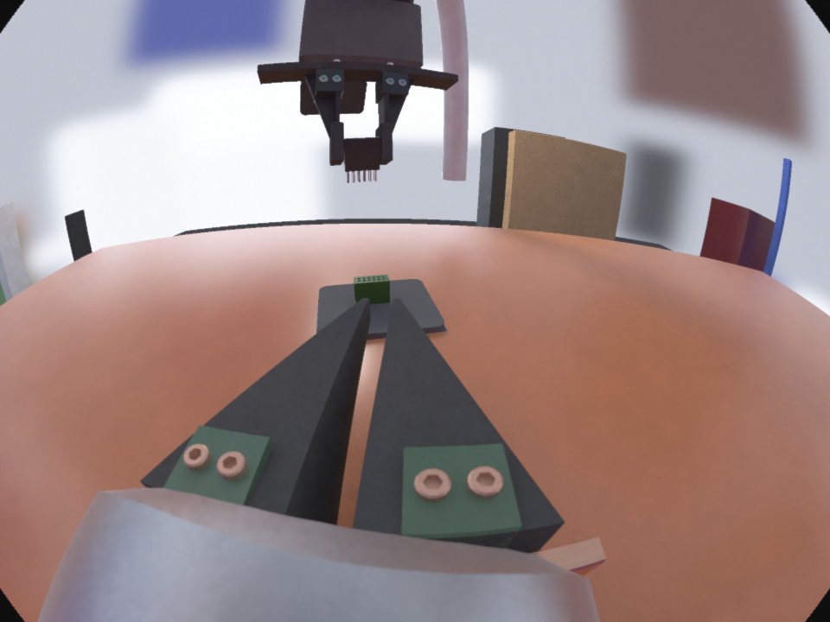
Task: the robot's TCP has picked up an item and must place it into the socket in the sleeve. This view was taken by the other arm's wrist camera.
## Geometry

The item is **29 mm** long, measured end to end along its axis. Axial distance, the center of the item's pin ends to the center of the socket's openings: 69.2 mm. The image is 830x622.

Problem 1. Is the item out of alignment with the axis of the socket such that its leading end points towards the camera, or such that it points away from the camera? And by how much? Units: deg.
Away, 3°
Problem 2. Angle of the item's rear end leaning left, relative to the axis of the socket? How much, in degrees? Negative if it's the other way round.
0
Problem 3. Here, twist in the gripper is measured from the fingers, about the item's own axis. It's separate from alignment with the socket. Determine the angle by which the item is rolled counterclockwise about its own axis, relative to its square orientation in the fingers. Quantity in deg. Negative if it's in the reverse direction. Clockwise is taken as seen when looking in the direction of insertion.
0
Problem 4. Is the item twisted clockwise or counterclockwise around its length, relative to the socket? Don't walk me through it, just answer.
Counterclockwise
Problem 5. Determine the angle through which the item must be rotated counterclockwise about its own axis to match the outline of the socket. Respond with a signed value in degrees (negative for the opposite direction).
-6
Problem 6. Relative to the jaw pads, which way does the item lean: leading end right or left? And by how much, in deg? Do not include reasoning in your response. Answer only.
Right, 3°
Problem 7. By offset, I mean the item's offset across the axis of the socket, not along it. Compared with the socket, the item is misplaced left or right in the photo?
Left
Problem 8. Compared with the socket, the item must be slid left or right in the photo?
Right
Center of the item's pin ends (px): (361, 181)
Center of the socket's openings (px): (371, 278)
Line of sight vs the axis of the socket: 64°
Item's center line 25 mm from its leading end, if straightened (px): (361, 142)
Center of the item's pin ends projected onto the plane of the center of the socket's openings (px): (364, 278)
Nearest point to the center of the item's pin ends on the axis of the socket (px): (369, 181)
